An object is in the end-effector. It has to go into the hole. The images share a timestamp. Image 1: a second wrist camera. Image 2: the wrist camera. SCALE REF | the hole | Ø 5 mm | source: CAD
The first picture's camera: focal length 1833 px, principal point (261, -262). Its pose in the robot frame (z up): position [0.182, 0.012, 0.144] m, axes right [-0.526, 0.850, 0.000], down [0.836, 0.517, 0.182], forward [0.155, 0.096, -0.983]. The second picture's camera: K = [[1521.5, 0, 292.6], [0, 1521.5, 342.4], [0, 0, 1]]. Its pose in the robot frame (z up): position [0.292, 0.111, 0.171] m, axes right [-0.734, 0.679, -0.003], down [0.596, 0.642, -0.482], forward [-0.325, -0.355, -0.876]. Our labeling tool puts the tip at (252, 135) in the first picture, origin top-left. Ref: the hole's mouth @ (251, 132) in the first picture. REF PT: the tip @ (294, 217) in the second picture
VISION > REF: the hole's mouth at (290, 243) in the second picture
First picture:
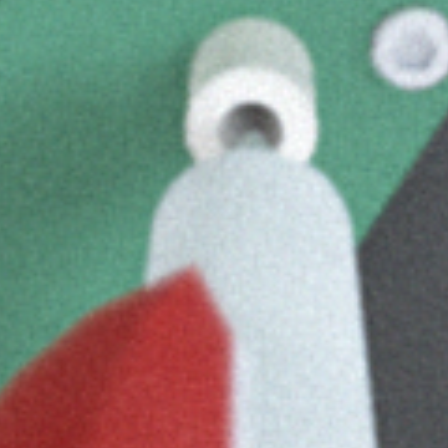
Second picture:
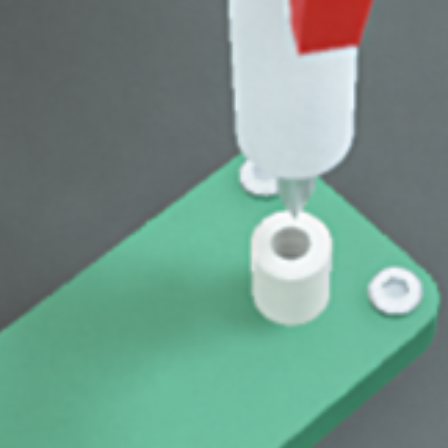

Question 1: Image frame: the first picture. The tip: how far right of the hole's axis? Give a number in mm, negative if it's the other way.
0.1
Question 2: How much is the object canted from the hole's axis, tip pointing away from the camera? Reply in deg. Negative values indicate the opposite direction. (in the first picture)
0
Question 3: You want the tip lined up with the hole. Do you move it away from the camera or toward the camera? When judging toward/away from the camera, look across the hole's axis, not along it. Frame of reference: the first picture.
Away
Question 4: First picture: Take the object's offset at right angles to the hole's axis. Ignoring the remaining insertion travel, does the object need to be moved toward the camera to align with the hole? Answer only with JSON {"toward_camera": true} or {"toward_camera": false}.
{"toward_camera": false}
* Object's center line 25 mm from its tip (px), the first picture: (250, 309)
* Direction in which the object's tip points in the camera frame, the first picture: [0.00, -0.18, 0.98]
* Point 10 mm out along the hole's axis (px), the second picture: (290, 195)
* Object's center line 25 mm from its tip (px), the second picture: (294, 81)
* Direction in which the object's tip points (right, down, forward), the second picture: [0.00, 0.48, 0.88]
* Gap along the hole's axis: 3.7 mm
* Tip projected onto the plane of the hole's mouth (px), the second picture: (295, 234)
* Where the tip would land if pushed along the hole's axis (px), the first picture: (253, 115)
